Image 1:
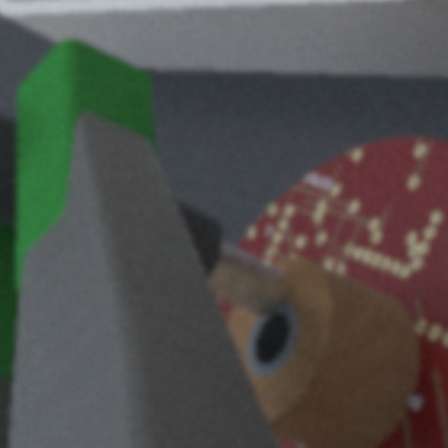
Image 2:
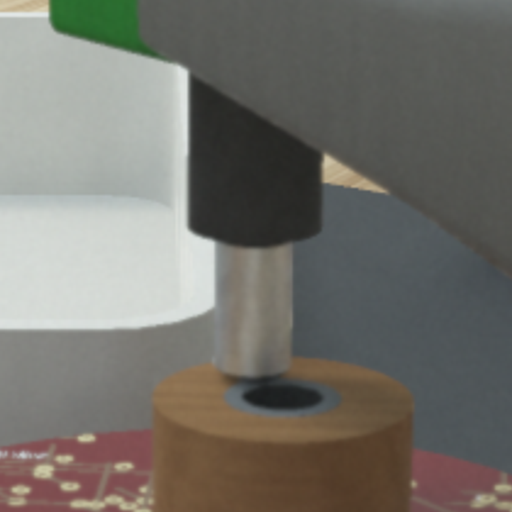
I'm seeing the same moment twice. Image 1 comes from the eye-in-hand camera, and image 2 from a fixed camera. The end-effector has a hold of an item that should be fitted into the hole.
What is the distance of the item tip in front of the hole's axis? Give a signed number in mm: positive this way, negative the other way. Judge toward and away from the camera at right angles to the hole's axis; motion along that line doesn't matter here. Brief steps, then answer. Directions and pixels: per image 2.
Image 2: tip at (252, 375), hole at (282, 397)
Image 1: tip at (275, 295), hole at (272, 338)
Let g be the gap along the axis, d the offset away from image 2's camera, and s the offset to the right in image 2
s ≈ -2.1 mm
In image 2 it looks 1.6 mm out along the axis: 0.94 g + 0.33 d = 1.6
In image 1 it looks -4.3 mm across the axis (down is positive): -1.0 d - 0.03 s = -4.3
Solving: g = 0.2 mm, d = 4.4 mm
Final answer: -4.4
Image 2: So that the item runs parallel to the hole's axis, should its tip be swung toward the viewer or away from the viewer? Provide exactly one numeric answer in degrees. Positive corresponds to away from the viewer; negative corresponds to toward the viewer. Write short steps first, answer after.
Tip at (252, 375)
10 mm back along its center line: (254, 240)
If it were straight, that would be at (254, 240)
The difference has a component of 0.4 px away from the viewer
At about 4.02 px/mm, that's 0.4 / 4.02 = 0.1 mm
Its rear end leans asin(0.1 / 10) = 1° that way, so its tip points toward the viewer
Final answer: 1
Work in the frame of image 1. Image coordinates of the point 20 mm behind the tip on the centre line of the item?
(123, 224)
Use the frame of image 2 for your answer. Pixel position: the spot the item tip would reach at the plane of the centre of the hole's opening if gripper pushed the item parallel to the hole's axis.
(252, 377)
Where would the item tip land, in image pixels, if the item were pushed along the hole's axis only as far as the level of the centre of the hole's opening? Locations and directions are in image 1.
(276, 296)
